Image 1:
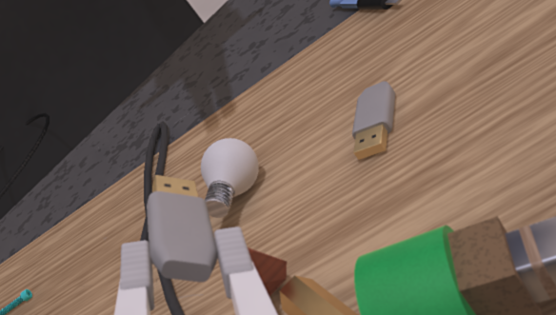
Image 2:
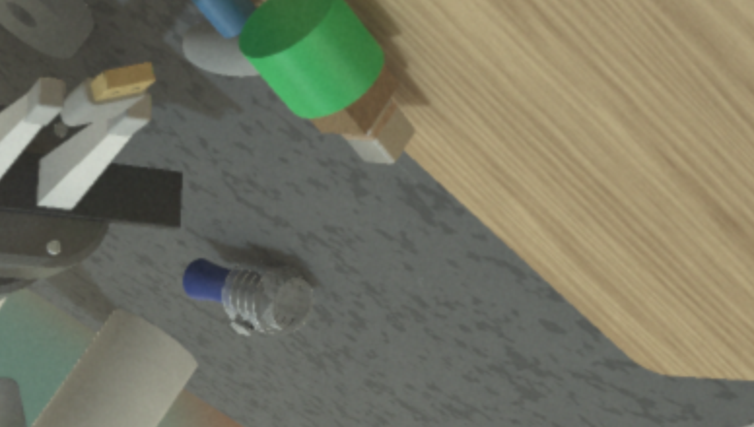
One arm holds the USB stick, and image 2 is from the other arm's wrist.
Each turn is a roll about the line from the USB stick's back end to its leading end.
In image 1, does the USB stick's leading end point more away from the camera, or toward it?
away

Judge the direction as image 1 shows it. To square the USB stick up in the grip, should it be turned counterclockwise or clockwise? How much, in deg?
counterclockwise, 19°
